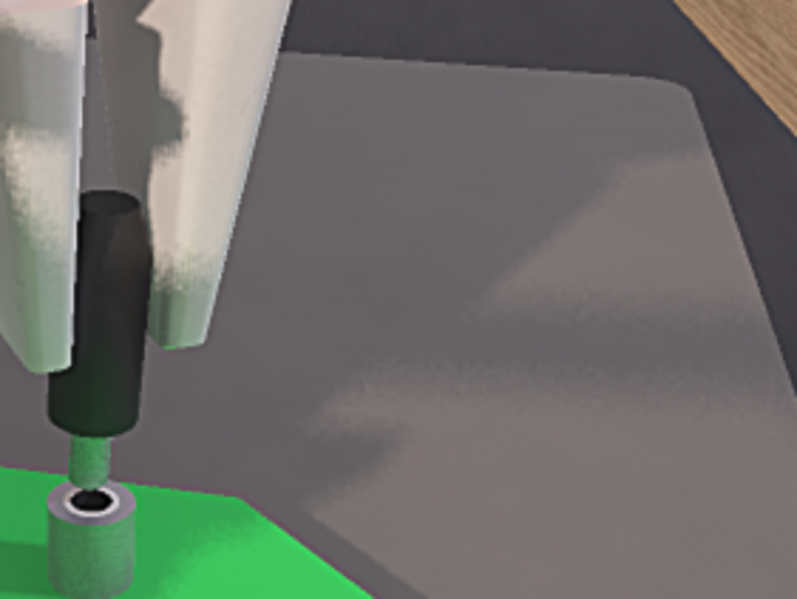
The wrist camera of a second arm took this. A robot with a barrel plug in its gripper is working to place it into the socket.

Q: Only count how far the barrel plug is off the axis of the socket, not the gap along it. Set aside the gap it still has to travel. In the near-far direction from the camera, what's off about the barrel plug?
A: It's too far from the camera.

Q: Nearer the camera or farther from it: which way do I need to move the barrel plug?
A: Nearer the camera.

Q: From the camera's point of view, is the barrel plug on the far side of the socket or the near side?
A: The far side

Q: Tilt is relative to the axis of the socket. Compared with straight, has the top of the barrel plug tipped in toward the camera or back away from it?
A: It has tipped 2.3 degrees in toward the camera.

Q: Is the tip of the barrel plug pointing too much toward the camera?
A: No

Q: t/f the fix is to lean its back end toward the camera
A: false

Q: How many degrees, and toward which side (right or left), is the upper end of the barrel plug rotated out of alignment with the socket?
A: 3.1° to the right
